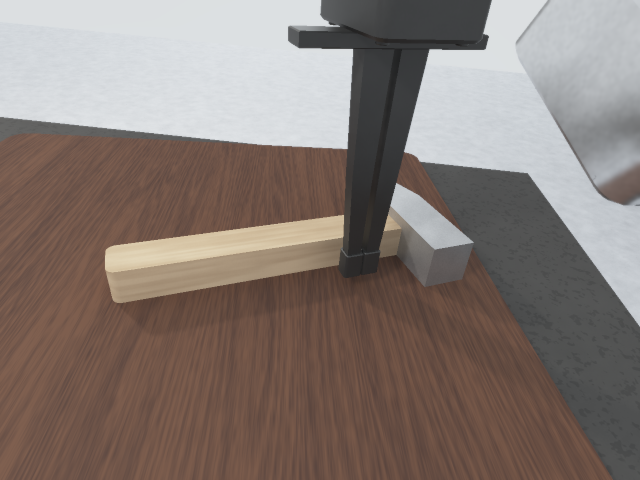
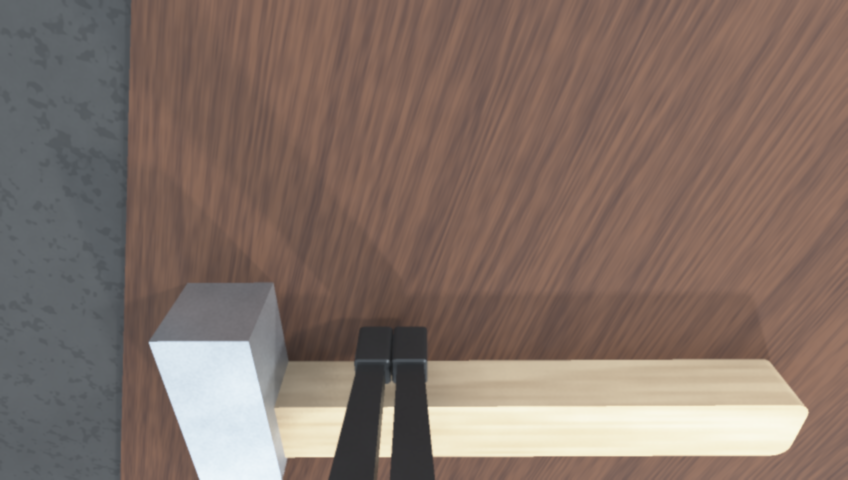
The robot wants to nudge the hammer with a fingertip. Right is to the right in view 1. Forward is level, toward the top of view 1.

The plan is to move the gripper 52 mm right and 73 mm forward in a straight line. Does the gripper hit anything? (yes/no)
yes
